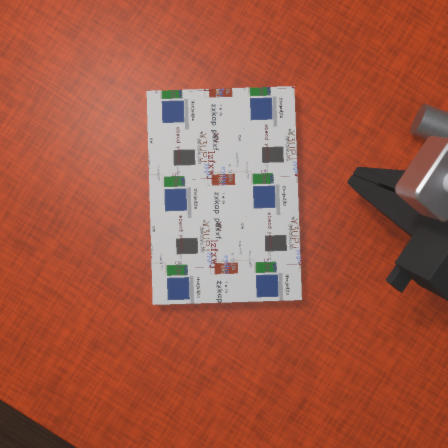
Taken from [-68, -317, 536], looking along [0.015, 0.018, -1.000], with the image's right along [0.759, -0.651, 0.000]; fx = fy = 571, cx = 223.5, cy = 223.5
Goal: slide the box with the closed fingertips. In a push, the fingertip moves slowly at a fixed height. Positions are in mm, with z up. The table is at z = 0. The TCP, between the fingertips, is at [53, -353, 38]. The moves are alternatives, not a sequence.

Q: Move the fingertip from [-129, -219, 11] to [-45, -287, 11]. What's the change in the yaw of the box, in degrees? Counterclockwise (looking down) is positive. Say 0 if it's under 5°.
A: 0

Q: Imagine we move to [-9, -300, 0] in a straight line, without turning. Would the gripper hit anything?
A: Yes.

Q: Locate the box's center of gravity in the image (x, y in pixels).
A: [223, 195]
